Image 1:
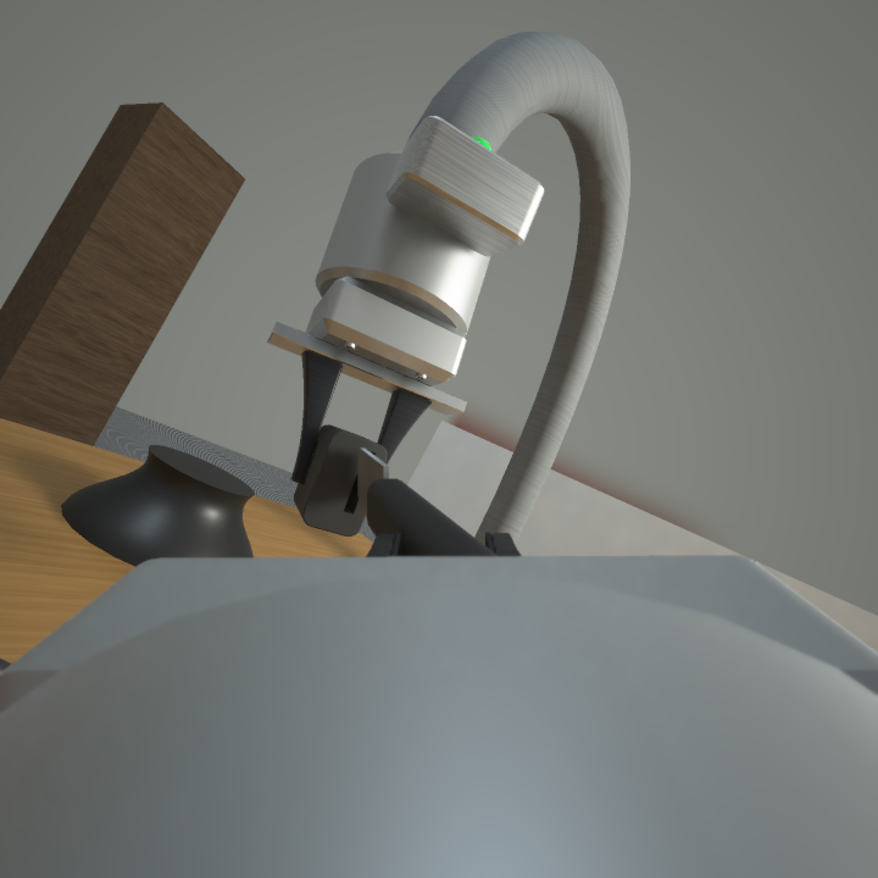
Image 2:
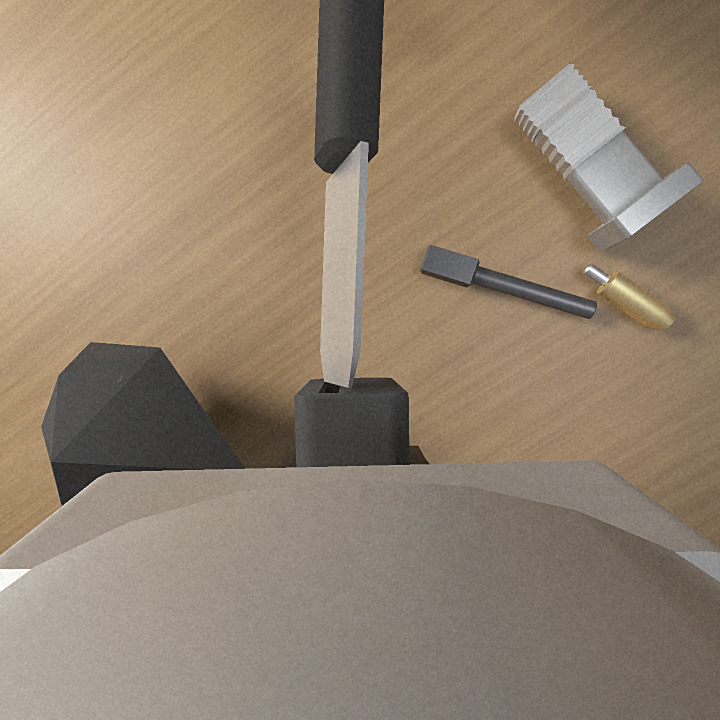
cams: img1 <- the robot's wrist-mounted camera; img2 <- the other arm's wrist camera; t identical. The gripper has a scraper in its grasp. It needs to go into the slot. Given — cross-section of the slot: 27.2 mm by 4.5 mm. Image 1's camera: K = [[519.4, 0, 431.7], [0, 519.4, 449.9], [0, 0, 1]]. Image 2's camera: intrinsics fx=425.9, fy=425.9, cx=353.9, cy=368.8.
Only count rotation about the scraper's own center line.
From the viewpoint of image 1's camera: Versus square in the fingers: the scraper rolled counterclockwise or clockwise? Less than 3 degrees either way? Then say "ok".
ok
